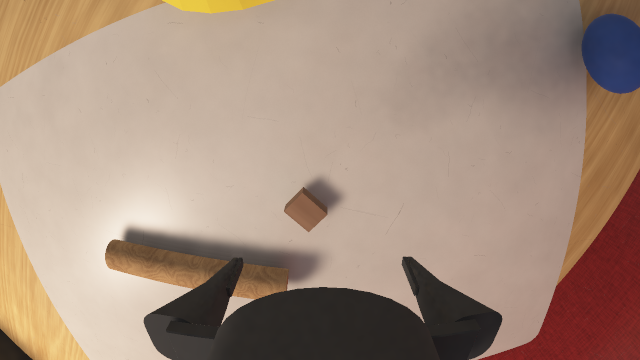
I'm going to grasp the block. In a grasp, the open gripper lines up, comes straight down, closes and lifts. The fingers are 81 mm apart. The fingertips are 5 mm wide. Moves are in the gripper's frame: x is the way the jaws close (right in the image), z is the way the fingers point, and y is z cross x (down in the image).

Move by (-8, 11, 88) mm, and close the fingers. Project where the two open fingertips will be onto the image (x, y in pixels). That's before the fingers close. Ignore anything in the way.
(261, 210) and (364, 209)

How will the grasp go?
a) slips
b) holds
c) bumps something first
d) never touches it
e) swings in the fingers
b

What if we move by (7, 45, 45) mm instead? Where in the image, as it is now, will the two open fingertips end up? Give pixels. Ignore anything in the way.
(274, 278) and (389, 277)

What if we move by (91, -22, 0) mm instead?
(426, 221) and (549, 214)
